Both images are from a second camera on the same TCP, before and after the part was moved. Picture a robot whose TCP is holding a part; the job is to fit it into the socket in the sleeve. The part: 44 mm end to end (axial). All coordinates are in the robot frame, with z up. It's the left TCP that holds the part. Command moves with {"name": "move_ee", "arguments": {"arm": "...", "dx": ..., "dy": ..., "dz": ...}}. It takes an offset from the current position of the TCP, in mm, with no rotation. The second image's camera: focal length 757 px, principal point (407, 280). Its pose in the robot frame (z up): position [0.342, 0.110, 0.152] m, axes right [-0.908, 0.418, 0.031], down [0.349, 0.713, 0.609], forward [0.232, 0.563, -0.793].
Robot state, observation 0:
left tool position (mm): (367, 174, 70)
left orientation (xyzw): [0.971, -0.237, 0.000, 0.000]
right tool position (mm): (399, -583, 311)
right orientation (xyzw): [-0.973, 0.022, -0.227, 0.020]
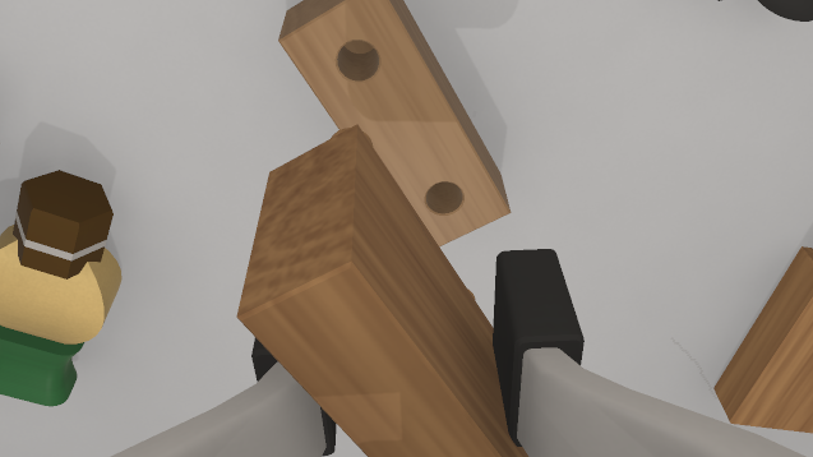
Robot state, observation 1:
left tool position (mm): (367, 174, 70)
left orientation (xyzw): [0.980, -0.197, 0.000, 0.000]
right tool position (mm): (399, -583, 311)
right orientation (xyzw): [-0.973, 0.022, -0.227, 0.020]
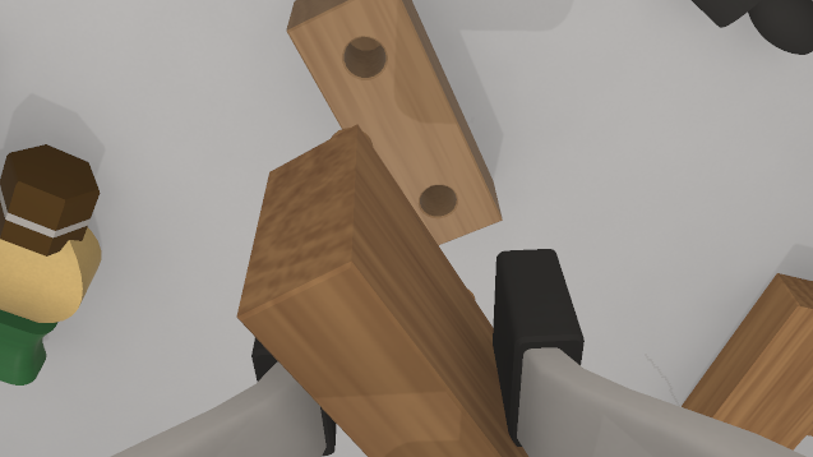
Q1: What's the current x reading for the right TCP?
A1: 399
